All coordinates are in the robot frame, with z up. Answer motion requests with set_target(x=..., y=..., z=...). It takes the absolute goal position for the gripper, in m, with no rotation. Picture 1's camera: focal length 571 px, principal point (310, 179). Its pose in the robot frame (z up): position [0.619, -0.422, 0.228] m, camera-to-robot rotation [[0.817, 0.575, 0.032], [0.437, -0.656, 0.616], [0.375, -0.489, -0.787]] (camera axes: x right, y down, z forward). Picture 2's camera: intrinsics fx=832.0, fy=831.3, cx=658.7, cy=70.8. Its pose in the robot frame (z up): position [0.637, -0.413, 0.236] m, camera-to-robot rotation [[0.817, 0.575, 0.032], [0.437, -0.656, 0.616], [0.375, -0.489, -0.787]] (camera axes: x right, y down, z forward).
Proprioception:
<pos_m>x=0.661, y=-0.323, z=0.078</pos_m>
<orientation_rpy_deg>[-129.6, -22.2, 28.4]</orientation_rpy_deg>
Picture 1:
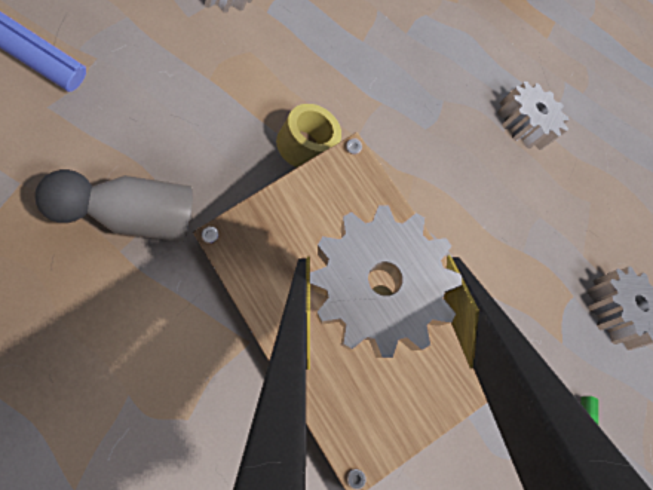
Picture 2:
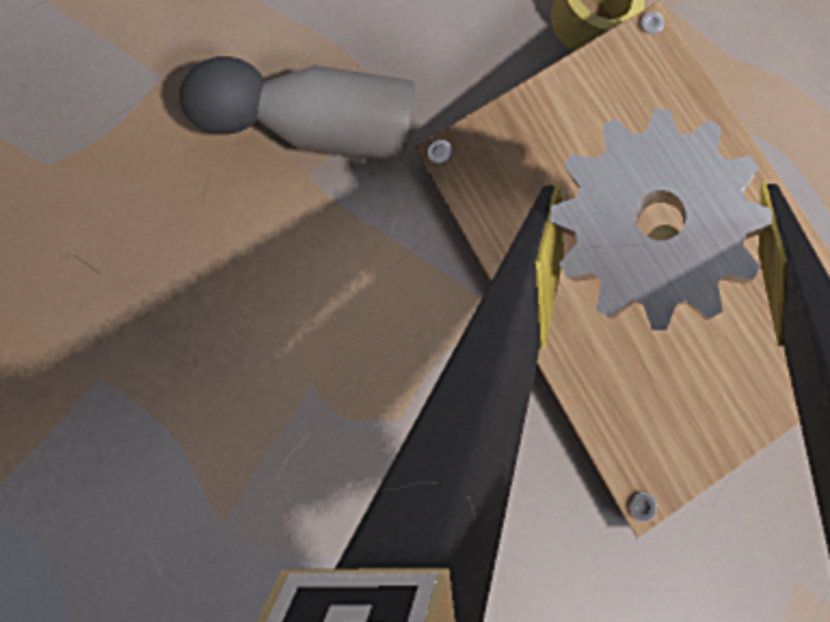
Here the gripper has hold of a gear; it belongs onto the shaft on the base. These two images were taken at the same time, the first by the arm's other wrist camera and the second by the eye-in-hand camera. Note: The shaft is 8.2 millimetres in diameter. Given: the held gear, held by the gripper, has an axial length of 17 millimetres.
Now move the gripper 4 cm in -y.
set_target(x=0.661, y=-0.363, z=0.078)
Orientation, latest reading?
[-129.6, -22.2, 28.4]
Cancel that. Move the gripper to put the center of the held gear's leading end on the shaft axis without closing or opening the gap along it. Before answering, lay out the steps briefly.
Now at x=0.661, y=-0.323, z=0.078
Move by x=0.003, y=-0.003, z=-0.001
x: 0.661 + 0.003 = 0.664
y: -0.323 - 0.003 = -0.326
z: 0.078 - 0.001 = 0.077
So: set_target(x=0.664, y=-0.326, z=0.077)
